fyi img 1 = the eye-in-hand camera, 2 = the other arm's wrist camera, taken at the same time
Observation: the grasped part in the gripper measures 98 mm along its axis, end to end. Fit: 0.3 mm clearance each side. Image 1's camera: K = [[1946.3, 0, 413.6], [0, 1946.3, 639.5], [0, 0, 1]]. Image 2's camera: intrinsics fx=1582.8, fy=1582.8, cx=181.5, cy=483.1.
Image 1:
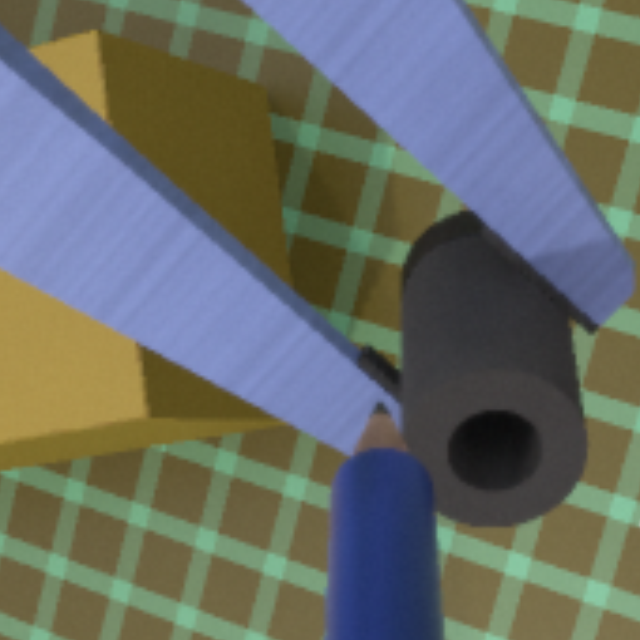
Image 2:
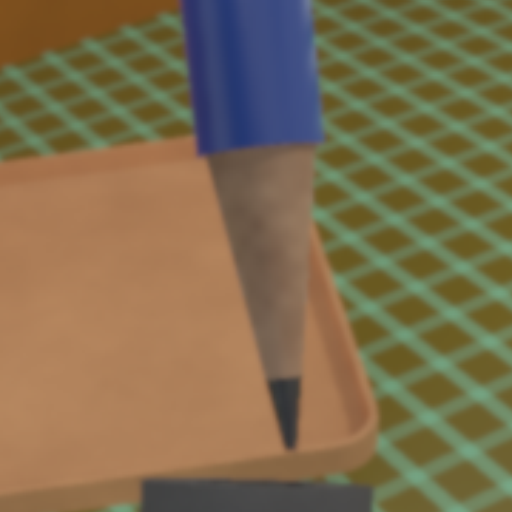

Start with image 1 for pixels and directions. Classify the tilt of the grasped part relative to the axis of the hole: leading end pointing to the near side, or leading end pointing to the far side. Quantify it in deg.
Far side, 10°

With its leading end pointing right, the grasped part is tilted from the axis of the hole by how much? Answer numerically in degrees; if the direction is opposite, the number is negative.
-1

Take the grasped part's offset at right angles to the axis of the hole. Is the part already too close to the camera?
Yes

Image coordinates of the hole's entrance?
[494, 451]

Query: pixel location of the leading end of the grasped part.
[380, 405]

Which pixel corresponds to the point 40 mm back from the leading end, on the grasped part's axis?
[383, 582]

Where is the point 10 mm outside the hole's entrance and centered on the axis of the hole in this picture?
[499, 504]

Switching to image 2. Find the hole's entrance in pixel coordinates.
[256, 482]

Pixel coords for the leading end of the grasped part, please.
[291, 450]

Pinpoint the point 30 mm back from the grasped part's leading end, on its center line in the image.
[249, 42]

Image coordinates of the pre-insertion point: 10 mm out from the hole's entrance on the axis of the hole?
[260, 363]

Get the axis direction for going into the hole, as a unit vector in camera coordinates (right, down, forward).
[-0.03, 1.00, 0.04]

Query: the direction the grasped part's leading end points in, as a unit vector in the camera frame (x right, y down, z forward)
[0.11, 0.99, 0.13]

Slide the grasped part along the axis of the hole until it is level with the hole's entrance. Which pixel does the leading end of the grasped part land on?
[289, 490]

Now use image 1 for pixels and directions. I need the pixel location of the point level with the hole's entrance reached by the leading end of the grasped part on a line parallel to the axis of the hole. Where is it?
[380, 390]

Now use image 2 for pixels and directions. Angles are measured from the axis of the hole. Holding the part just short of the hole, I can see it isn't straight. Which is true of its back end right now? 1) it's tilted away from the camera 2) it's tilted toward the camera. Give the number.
2

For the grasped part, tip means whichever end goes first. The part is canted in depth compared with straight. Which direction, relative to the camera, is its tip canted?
Away from the camera
